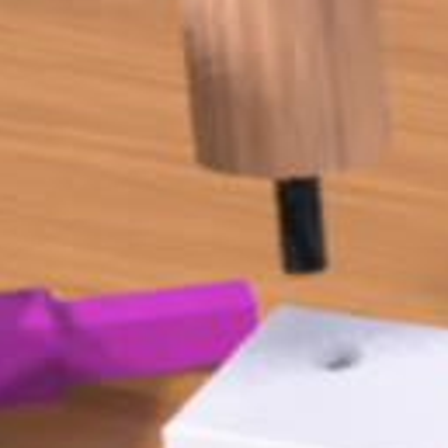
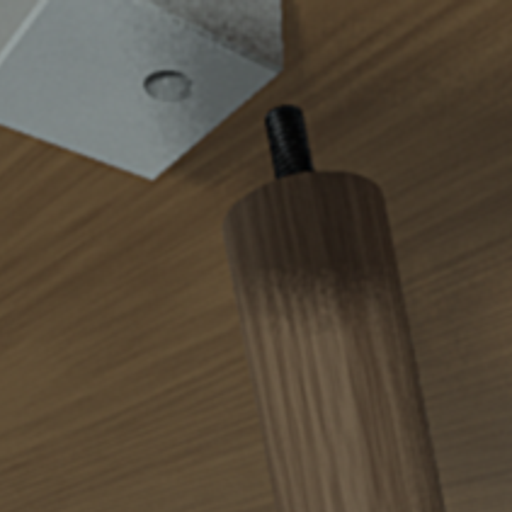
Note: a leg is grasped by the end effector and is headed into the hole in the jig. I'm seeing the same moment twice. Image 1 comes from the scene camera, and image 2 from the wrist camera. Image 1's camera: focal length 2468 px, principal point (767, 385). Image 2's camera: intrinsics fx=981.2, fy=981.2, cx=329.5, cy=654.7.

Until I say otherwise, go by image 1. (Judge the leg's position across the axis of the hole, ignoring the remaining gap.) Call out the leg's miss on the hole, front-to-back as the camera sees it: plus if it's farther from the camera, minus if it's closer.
+16 mm
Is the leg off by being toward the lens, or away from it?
Away from the lens, 16 mm.
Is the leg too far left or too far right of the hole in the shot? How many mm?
Left, 3 mm
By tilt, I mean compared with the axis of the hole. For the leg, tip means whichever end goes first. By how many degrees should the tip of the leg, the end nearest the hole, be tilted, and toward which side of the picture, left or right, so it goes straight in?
2° to the left
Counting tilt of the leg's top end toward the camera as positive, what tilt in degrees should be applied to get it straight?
8°
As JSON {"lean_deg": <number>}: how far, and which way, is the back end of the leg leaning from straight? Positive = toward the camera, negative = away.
{"lean_deg": -8}
